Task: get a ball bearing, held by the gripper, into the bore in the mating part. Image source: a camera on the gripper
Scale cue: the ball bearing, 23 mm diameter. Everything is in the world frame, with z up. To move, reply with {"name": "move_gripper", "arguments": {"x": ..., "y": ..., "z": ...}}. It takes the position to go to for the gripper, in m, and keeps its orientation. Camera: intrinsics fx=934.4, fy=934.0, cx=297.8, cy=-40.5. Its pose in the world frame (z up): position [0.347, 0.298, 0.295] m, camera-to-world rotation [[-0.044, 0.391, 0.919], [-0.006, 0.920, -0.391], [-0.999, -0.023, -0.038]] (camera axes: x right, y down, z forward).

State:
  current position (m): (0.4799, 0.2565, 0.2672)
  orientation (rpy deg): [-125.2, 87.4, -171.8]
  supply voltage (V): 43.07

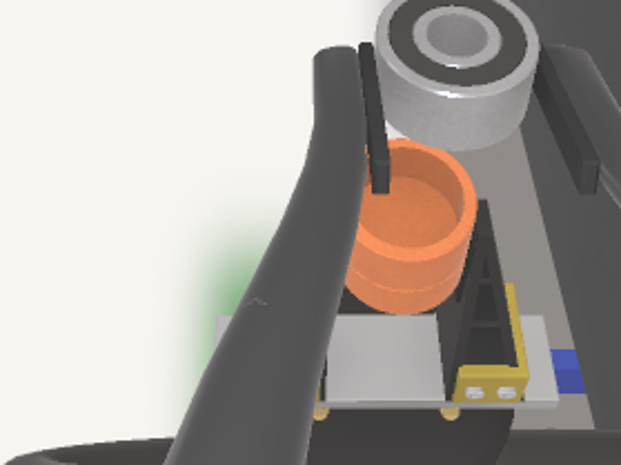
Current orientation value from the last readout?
[-125.2, 87.4, -171.8]

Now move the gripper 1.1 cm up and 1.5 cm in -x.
{"name": "move_gripper", "arguments": {"x": 0.4649, "y": 0.2565, "z": 0.2782}}
